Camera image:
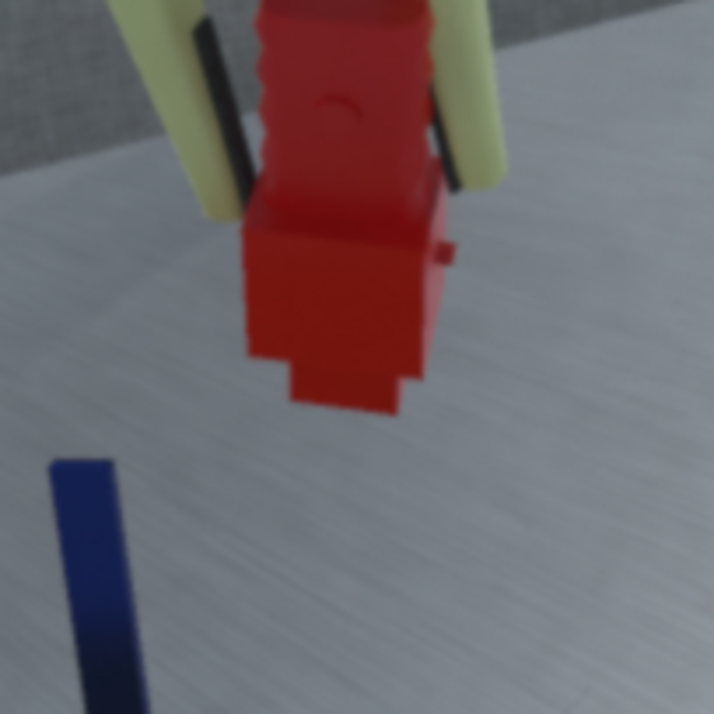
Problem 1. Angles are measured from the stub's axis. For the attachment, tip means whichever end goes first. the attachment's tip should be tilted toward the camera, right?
yes
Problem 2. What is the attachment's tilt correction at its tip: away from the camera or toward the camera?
The tip needs 26° toward the camera.
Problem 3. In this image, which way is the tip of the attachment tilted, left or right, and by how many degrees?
Left, 3 degrees
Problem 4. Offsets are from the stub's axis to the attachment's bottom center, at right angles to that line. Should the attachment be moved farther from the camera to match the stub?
Yes
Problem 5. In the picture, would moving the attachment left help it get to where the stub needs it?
Yes
